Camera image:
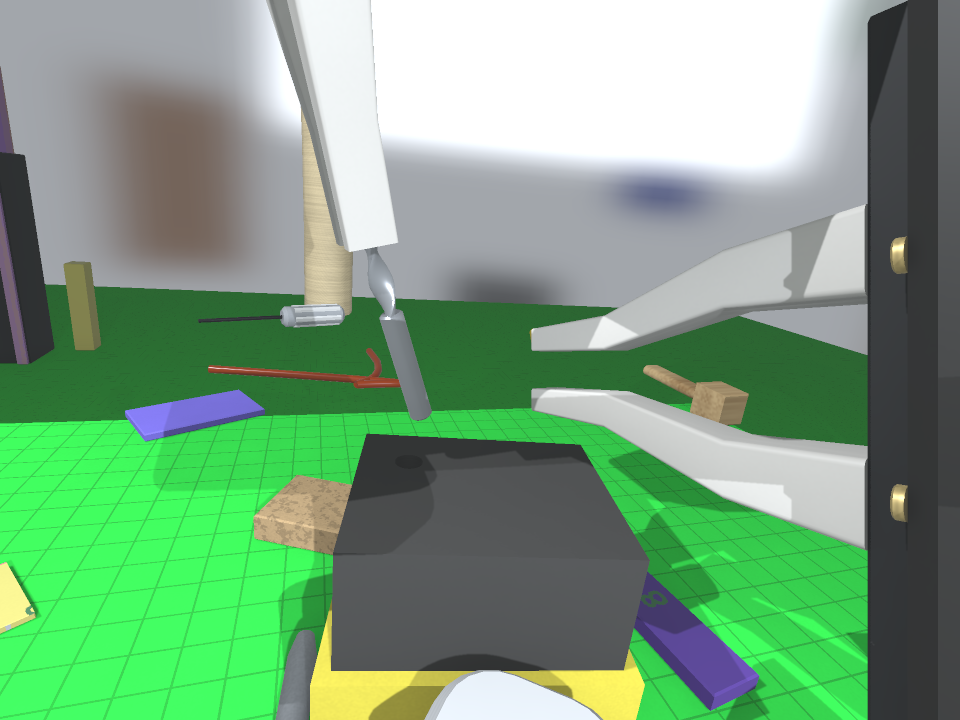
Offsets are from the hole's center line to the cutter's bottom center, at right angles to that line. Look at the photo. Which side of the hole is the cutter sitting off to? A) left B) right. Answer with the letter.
B
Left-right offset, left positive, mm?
-2.5 mm
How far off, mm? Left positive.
-2.5 mm
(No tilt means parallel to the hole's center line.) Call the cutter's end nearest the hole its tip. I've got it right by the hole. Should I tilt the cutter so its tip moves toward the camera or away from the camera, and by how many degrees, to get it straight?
Tip toward the camera, 7°
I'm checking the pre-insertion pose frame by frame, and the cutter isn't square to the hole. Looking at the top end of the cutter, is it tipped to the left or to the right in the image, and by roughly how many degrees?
To the left, about 18°
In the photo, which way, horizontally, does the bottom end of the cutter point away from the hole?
Right
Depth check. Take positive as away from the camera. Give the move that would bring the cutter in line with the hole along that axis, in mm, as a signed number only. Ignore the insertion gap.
-1.5
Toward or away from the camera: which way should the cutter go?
Toward the camera
